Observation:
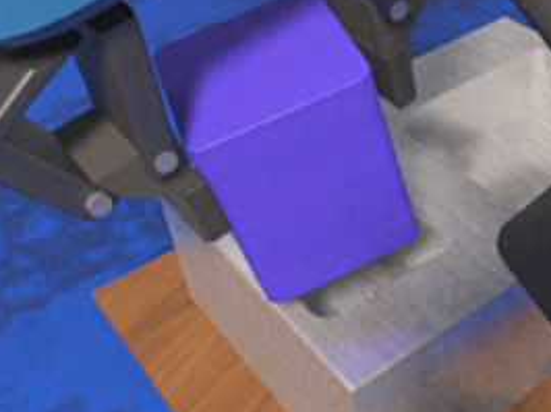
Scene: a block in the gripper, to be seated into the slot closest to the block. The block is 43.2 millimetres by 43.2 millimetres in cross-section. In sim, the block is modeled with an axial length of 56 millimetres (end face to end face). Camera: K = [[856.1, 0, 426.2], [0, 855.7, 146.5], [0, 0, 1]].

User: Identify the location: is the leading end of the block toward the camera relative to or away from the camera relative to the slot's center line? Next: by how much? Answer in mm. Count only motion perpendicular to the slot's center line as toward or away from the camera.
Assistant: toward, 8.1 mm
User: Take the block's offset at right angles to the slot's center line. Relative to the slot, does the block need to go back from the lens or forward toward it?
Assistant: Back from the lens, 8.1 mm.
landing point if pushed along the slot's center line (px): (328, 258)
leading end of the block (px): (321, 217)
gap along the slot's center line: 15.5 mm
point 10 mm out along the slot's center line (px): (340, 210)
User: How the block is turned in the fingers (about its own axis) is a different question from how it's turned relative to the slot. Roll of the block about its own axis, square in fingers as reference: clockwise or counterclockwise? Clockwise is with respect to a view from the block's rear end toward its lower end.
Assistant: clockwise
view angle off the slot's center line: 47.8 deg
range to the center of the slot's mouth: 25.4 cm
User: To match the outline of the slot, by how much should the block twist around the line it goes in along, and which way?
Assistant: Anticlockwise, 15.8°.
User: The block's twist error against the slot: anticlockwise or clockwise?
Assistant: The twist error is clockwise.
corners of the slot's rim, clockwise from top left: (240, 233), (361, 169), (451, 239), (323, 318)
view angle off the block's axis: 44.2 deg
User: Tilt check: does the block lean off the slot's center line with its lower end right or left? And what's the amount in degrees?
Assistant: right, 9.2 deg
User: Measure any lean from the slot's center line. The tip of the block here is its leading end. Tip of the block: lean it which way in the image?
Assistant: Left
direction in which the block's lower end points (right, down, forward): [0.19, 0.70, 0.69]
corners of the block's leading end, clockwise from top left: (229, 201), (365, 140), (423, 235), (271, 309)
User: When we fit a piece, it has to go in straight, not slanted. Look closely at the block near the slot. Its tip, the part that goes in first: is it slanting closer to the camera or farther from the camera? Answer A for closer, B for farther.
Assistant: B
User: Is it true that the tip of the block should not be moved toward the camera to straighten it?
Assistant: No
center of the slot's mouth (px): (344, 236)
